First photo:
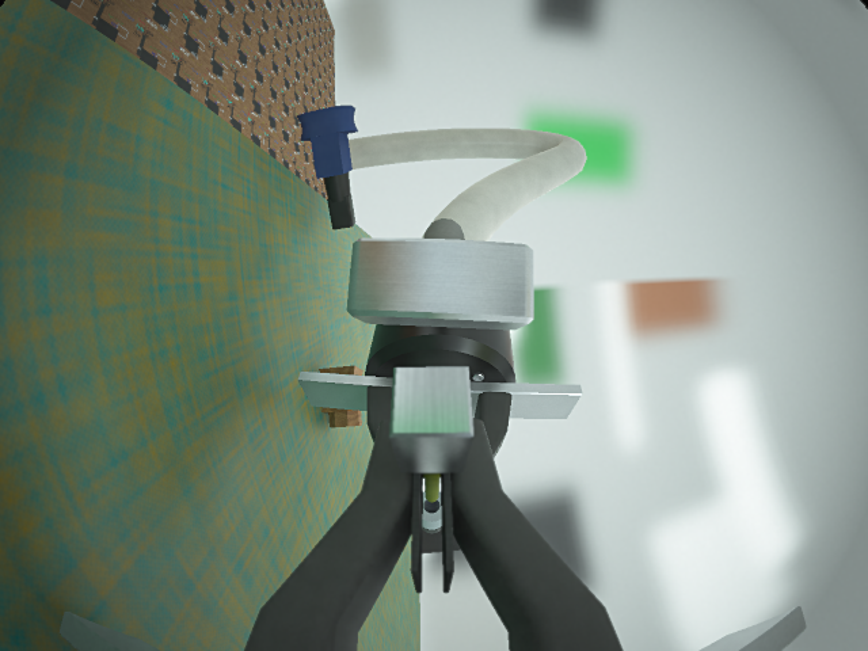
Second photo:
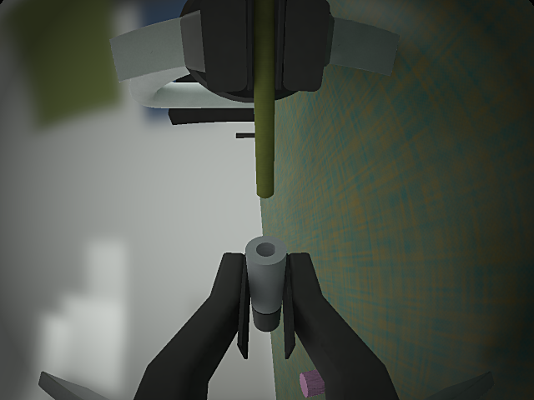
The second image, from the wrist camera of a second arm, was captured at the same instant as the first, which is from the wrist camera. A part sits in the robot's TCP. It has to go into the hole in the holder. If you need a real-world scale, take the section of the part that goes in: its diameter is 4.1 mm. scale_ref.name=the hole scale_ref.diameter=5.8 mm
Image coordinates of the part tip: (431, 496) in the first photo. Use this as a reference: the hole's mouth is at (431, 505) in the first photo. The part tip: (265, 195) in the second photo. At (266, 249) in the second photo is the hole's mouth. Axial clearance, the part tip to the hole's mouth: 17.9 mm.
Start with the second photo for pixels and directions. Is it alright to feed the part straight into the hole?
Yes. It's lined up and straight, so push it straight in.
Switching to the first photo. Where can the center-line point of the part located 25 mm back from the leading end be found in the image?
(431, 476)
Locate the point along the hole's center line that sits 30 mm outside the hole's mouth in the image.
(431, 487)
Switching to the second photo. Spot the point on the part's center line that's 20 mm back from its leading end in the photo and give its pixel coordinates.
(264, 110)
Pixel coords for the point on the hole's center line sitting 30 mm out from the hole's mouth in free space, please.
(265, 147)
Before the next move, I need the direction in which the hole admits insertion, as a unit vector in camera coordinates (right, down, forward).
[0.01, 0.83, 0.56]
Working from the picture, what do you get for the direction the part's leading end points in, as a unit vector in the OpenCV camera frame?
[0.01, 0.83, 0.56]
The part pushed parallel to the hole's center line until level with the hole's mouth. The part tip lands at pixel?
(265, 249)
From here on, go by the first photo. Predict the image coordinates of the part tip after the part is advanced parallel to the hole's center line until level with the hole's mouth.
(432, 505)
